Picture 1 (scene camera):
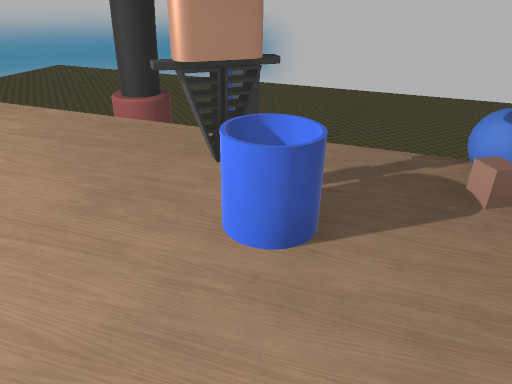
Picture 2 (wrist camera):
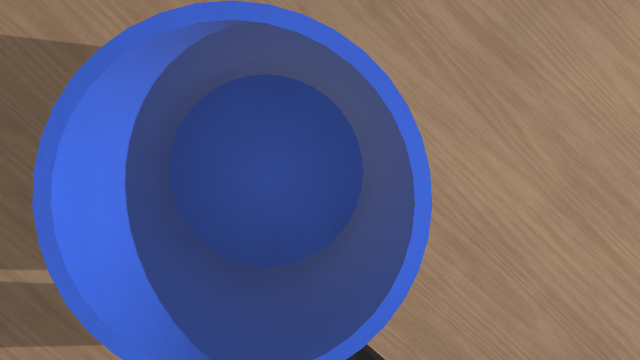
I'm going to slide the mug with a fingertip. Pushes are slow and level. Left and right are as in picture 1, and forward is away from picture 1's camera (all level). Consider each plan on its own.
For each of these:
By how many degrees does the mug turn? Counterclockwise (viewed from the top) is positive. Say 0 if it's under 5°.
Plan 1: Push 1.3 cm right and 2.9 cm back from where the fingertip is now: 7
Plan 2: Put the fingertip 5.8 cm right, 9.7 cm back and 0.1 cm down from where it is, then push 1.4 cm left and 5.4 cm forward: 0
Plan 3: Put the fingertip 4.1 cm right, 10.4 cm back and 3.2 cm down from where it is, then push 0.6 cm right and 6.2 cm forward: 25
